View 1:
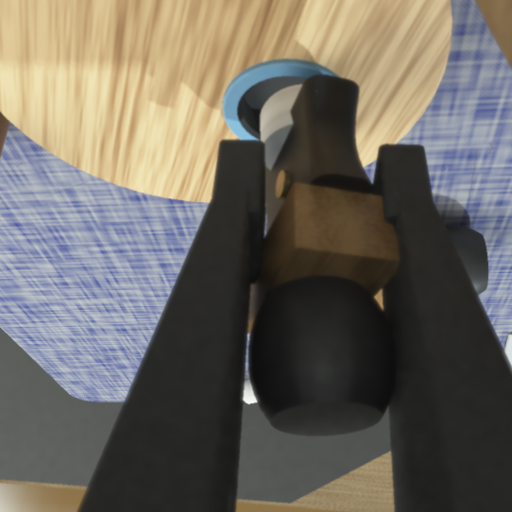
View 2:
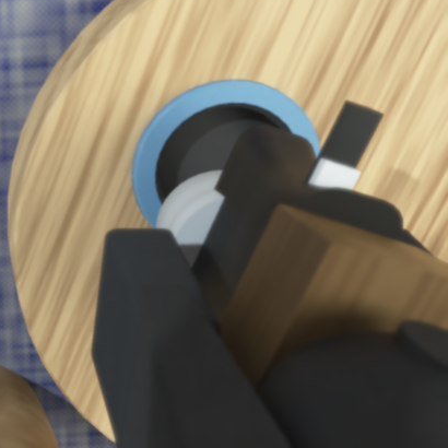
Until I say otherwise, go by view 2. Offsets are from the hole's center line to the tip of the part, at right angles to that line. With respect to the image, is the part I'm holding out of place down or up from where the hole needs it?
down
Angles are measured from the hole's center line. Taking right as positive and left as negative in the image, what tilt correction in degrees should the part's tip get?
-3.0°
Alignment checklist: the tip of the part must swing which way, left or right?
left
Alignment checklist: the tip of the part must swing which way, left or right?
left
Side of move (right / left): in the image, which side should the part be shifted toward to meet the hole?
Right
